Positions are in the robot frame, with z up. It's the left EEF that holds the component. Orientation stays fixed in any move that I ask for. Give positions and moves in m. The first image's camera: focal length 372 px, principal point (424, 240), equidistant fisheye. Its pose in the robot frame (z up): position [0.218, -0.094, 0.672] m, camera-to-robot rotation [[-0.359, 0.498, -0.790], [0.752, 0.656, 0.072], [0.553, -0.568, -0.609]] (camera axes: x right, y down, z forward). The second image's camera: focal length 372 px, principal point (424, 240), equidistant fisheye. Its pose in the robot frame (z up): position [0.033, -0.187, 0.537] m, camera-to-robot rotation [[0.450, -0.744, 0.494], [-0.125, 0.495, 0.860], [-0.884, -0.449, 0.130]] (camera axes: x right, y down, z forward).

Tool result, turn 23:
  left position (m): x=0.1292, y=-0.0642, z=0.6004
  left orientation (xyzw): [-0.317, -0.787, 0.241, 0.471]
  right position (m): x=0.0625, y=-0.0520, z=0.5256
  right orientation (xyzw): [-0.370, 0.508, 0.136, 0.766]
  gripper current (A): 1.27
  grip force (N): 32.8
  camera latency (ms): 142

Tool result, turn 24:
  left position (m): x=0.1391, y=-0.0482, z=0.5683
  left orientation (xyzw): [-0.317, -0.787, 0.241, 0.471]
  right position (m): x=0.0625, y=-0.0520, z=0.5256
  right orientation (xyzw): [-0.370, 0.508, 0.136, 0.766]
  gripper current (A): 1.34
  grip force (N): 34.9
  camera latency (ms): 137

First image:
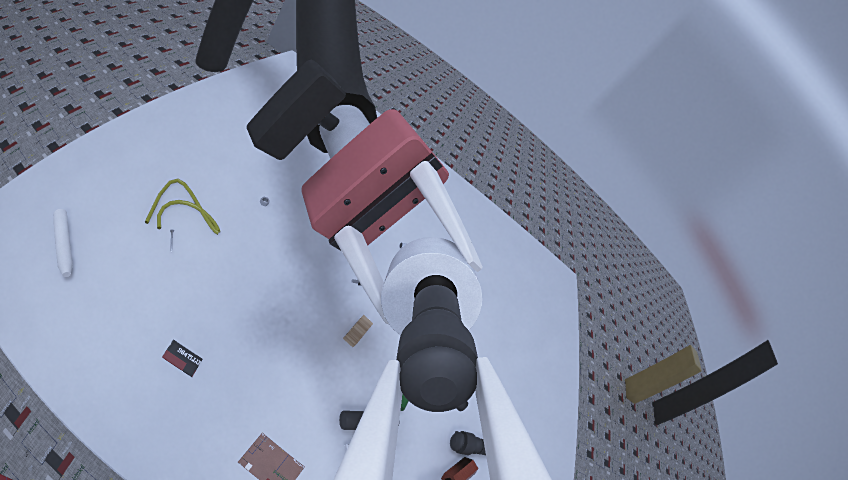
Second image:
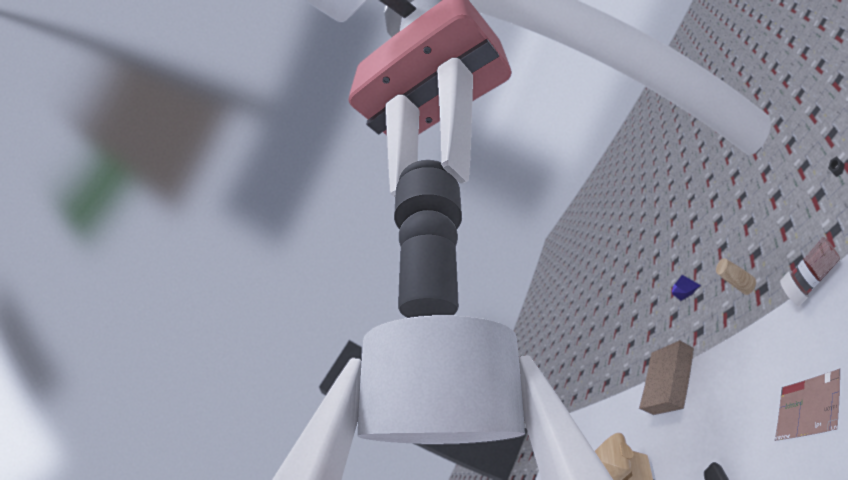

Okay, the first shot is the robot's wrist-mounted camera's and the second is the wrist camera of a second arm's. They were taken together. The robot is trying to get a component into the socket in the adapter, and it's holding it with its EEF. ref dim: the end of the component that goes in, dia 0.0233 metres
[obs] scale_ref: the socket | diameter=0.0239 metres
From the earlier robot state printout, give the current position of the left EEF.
x=0.1391, y=-0.0482, z=0.5683

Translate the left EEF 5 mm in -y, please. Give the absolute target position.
x=0.1391, y=-0.0532, z=0.5683

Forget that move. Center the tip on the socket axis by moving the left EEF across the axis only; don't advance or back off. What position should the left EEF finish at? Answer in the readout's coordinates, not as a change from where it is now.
x=0.1391, y=-0.0482, z=0.5683
